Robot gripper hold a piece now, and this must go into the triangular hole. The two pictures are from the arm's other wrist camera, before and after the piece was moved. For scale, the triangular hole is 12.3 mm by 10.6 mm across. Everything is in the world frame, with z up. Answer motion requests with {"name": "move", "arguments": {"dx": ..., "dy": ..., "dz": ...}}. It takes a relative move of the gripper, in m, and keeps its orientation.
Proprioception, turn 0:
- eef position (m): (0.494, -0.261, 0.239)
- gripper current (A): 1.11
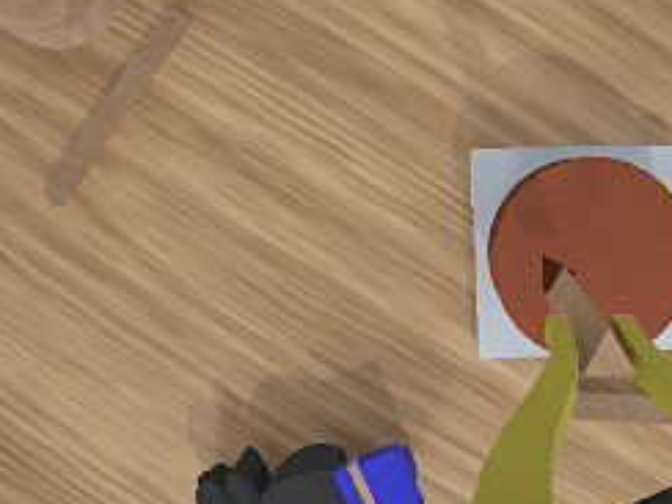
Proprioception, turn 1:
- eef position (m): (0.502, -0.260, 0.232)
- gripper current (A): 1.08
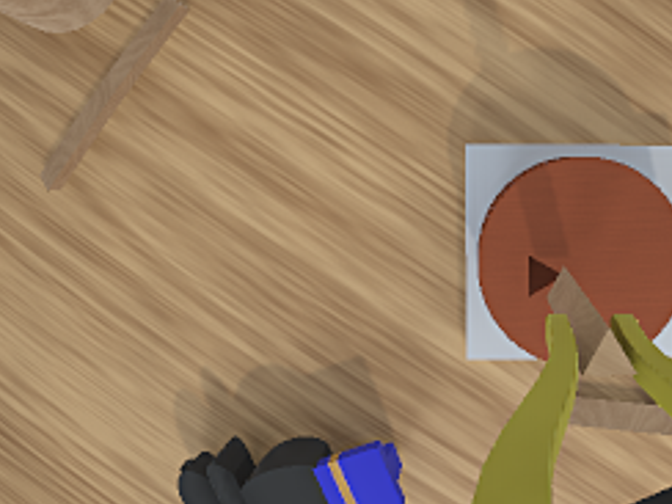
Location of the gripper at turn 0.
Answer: (0.494, -0.261, 0.239)
